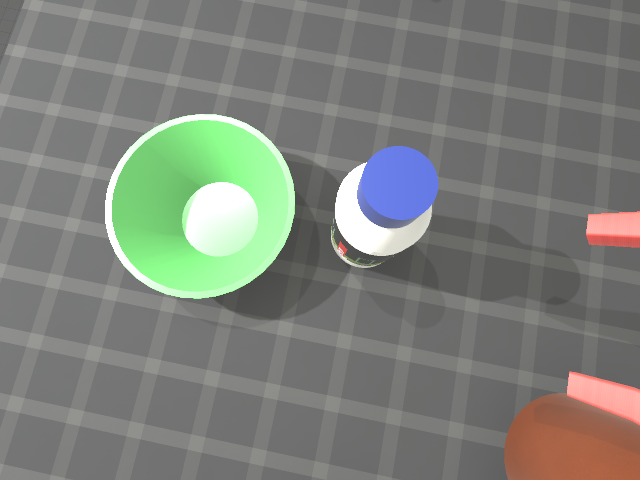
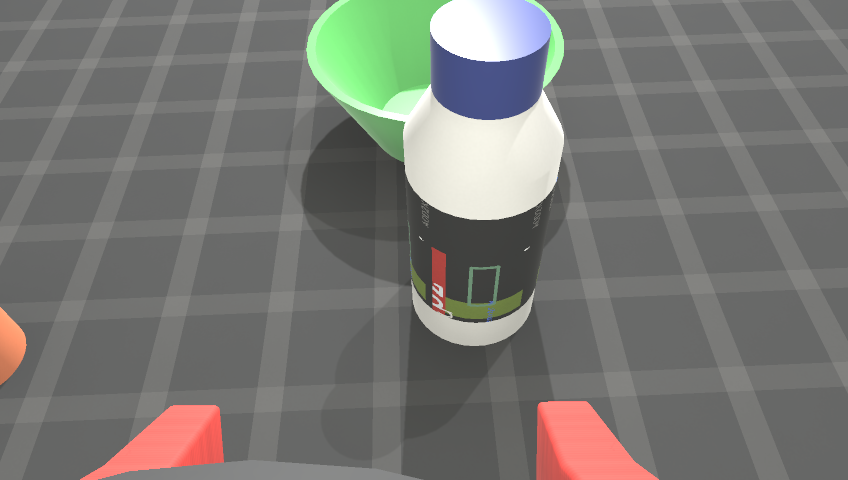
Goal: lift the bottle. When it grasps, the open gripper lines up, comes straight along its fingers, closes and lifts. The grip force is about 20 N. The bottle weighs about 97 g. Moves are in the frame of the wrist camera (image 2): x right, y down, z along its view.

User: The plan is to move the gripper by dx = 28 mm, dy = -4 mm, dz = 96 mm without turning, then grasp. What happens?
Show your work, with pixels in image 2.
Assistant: Open fingertips: (399, 339) and (569, 337)
Their height above the table: 9 mm
Way in: clear.
The fingers overlap it by 4 mm from their tips.
They only catch its edge, so the first finger pushes it aside.
Answer: A finger catches its edge, and pushes it aside.
